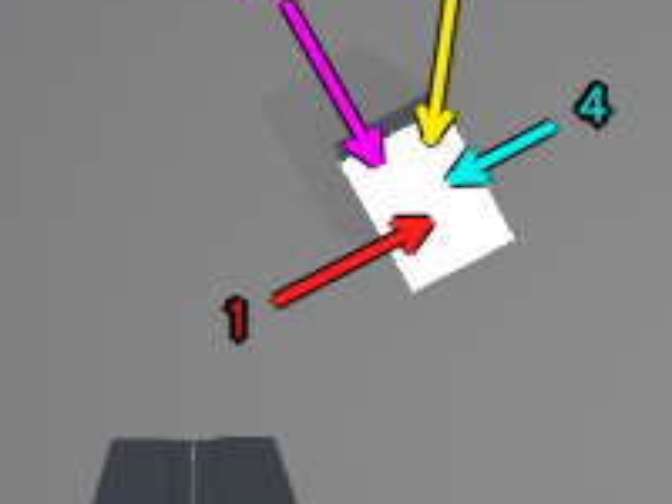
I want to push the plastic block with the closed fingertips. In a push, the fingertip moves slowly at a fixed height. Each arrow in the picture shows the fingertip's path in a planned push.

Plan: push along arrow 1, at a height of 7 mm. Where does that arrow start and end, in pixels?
From (277, 300) to (426, 223)

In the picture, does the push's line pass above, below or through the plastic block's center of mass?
Below it

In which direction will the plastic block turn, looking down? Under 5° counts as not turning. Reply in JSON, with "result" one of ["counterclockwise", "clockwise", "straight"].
{"result": "counterclockwise"}
